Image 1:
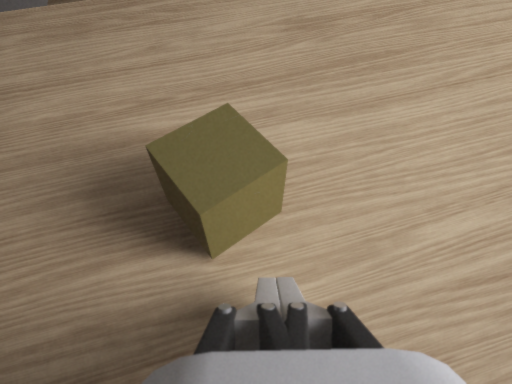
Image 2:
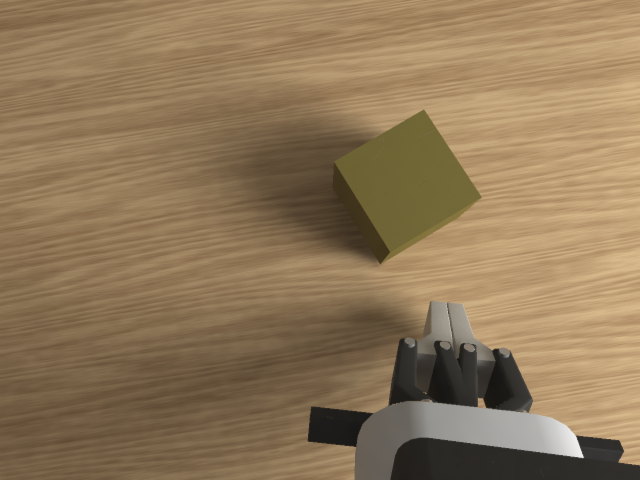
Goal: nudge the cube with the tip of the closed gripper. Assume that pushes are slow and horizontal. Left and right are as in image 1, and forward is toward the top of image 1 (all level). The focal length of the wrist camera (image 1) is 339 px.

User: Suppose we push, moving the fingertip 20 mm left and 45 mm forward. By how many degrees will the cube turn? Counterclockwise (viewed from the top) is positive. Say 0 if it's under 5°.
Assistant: 0
